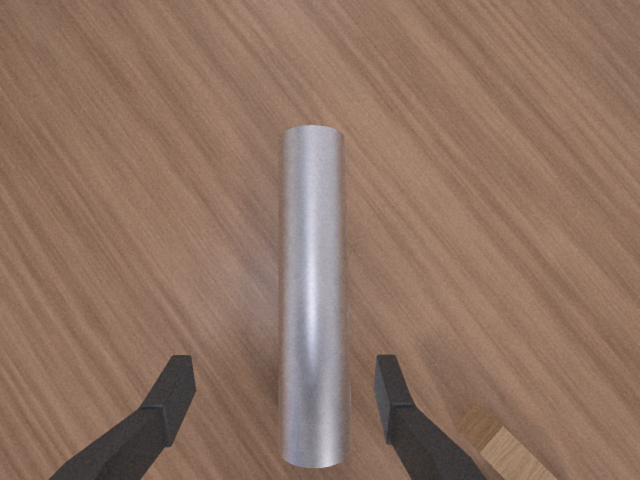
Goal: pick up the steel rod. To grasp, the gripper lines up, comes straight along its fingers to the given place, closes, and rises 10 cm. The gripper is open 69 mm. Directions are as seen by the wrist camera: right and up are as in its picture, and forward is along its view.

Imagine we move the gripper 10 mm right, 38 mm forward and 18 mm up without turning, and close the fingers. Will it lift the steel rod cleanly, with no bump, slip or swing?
No
